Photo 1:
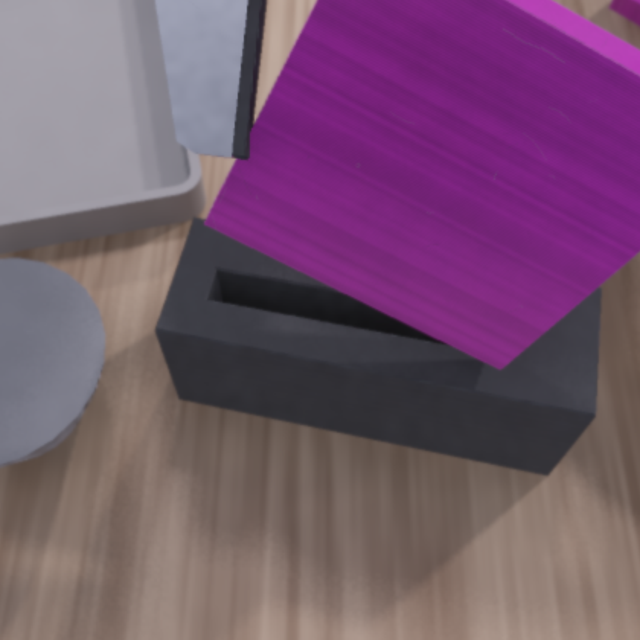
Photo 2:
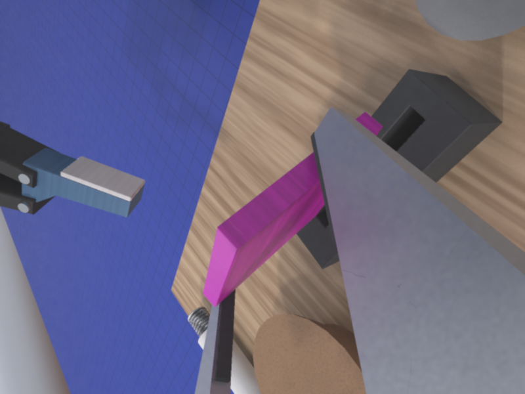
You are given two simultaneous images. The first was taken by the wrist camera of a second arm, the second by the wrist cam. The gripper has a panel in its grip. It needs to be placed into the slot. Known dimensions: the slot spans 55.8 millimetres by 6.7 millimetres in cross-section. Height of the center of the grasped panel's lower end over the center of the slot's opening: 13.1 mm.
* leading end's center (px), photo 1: (359, 286)
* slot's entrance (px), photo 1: (358, 310)
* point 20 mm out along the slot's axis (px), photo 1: (365, 249)
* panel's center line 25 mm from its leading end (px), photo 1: (439, 186)
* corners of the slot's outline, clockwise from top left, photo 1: (216, 268), (515, 323), (512, 356), (206, 298)
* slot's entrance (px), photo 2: (362, 174)
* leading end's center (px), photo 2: (336, 172)
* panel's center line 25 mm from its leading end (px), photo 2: (287, 215)
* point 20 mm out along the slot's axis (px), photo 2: (329, 181)
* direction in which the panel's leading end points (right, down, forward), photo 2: [0.70, -0.55, 0.46]
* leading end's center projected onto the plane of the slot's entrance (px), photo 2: (357, 168)
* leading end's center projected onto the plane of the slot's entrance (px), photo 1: (355, 323)
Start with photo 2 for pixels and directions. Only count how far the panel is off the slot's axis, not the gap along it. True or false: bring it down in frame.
True
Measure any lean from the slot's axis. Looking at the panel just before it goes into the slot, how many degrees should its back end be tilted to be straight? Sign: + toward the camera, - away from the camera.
+12°
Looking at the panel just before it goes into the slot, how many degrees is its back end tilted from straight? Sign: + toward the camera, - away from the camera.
-12°
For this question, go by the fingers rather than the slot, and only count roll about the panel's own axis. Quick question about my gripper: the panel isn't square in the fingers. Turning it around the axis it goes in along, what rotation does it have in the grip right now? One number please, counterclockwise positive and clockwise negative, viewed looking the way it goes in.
-3°
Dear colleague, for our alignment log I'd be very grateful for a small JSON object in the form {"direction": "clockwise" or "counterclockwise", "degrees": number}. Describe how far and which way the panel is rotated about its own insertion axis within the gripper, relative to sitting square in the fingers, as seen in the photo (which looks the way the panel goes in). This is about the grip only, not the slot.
{"direction": "clockwise", "degrees": 3}
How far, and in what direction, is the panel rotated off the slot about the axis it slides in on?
3 degrees clockwise
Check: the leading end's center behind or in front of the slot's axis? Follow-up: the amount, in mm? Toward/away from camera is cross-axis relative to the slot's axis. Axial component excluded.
1 mm behind
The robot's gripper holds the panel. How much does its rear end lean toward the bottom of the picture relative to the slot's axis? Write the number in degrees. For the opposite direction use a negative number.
23
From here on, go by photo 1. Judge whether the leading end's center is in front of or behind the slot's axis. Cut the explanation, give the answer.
in front
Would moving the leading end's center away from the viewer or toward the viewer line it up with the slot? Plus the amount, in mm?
3 mm away
